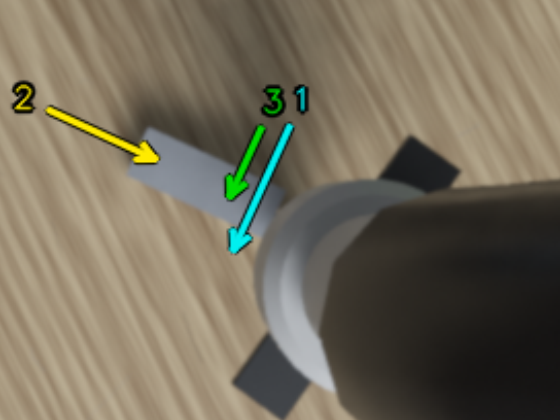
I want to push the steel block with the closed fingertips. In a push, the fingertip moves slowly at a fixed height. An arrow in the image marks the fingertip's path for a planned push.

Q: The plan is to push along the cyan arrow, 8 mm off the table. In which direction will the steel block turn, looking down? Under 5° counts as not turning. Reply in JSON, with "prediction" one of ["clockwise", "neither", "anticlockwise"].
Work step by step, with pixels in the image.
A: The push goes from (289, 126) to (233, 249).
In the image, it goes mostly down.
The center of mass is at (205, 183).
The push's line passes right of the center of mass.
Pushing down, right of the center of mass, turns it clockwise.
Answer: {"prediction": "clockwise"}
